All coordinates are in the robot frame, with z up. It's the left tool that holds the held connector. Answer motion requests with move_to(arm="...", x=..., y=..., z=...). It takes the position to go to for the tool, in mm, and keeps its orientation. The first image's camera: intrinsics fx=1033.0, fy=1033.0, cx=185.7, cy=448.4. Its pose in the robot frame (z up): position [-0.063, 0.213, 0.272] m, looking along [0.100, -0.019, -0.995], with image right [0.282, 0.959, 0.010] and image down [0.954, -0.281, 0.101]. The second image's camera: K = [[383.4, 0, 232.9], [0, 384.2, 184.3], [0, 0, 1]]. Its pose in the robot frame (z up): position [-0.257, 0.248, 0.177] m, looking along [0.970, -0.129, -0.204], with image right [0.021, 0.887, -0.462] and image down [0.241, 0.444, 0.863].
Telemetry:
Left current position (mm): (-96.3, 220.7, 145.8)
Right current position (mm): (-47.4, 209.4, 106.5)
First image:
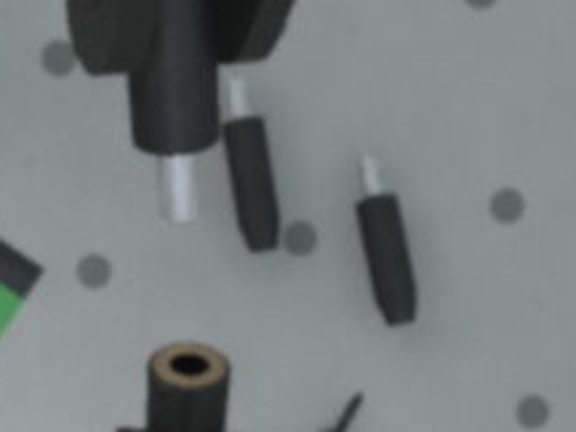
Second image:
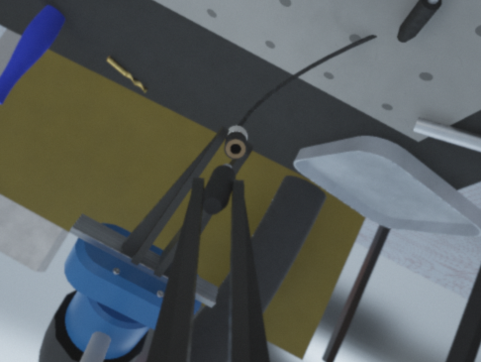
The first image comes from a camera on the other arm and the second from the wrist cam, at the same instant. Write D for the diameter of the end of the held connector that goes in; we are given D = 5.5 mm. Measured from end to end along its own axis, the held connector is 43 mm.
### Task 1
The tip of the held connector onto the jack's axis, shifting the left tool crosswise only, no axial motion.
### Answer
move_to(arm="left", x=-97.0, y=223.5, z=143.5)
